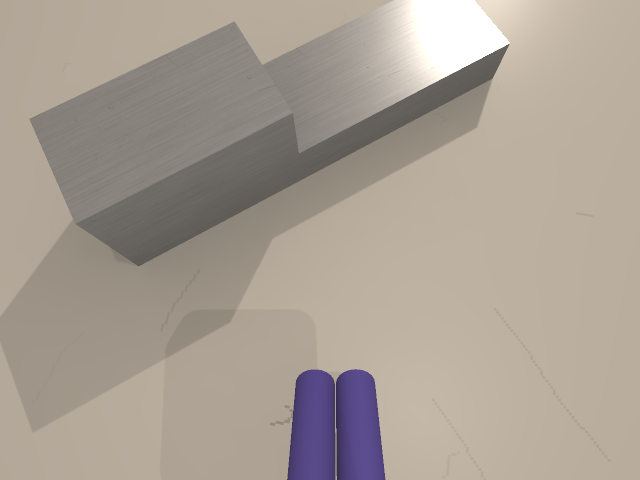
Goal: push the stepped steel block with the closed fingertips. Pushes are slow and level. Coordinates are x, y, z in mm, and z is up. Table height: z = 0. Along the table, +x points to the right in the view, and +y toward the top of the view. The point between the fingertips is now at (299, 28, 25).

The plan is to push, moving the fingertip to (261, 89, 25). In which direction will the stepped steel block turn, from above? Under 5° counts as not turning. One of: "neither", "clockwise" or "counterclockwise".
clockwise

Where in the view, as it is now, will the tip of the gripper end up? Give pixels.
(183, 128)

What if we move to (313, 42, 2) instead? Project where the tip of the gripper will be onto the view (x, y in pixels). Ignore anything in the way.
(387, 325)

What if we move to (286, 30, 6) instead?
(285, 374)

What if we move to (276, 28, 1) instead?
(246, 383)

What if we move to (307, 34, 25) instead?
(371, 347)
